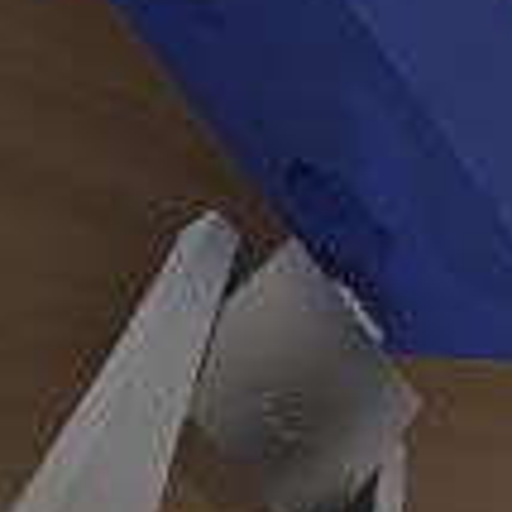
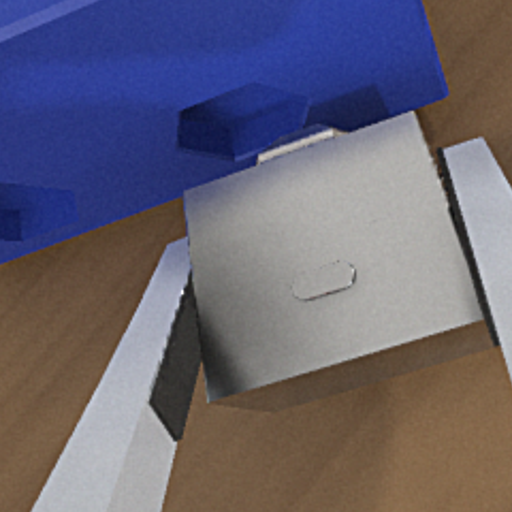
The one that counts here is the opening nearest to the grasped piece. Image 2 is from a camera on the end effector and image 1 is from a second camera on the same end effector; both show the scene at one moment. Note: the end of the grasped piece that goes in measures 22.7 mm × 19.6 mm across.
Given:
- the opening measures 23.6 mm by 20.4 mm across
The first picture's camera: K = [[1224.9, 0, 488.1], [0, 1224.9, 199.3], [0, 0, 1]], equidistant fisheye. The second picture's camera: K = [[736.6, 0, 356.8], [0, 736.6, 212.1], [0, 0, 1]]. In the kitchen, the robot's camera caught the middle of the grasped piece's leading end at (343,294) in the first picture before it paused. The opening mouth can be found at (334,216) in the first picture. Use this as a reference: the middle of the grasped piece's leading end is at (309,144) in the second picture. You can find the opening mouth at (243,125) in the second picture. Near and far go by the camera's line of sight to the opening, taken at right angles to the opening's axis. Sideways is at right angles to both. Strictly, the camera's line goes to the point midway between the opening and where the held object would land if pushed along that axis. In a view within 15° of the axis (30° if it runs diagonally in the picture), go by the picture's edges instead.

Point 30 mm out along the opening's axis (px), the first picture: (217,348)
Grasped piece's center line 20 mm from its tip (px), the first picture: (265,381)
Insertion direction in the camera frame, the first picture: [0.54, -0.66, 0.53]
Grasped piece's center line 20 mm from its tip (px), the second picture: (339,260)
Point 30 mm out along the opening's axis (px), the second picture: (284,295)
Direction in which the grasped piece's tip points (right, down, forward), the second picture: [-0.24, -0.90, 0.36]
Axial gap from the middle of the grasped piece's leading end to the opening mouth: 7.7 mm
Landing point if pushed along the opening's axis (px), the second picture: (298,103)
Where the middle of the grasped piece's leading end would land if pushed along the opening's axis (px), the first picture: (371,261)
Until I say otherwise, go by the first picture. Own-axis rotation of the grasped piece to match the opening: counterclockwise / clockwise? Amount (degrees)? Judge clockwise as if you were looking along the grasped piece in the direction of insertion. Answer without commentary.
0°
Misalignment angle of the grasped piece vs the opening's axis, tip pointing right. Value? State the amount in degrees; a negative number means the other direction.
1
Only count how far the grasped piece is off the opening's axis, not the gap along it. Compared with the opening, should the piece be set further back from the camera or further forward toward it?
Further forward
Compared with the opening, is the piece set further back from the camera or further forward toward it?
Further back
